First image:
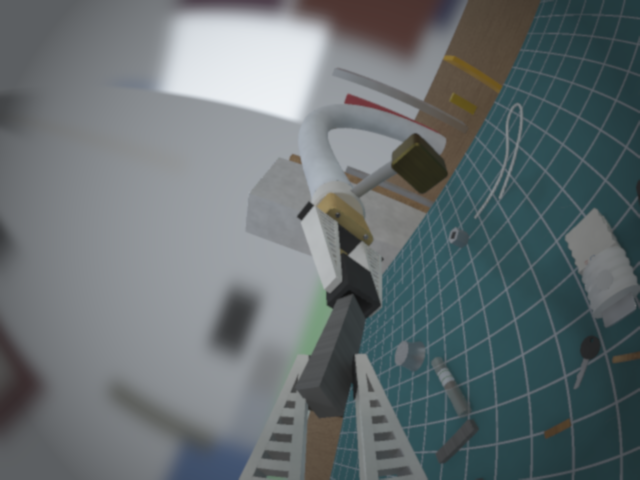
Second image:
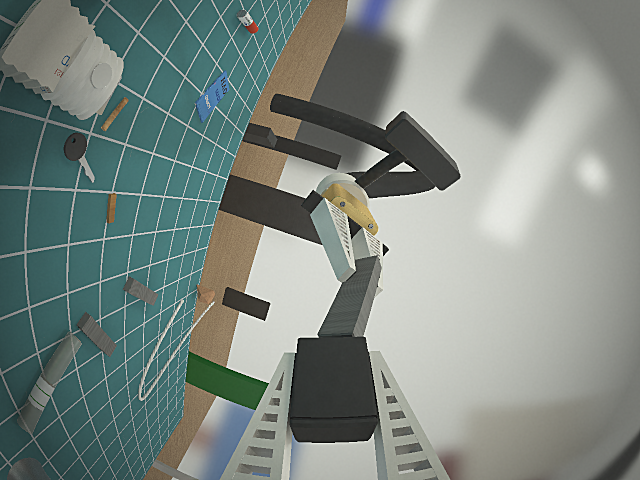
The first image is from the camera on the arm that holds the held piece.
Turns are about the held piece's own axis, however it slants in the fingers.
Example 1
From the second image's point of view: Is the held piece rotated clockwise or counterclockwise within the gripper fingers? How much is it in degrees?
Clockwise, 27.3°
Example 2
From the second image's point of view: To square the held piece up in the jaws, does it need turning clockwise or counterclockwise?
Counterclockwise
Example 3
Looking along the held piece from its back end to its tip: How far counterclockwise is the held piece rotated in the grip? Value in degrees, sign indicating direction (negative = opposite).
27.3
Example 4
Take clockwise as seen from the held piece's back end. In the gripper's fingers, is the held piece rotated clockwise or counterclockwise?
Counterclockwise
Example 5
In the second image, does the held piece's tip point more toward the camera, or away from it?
Toward
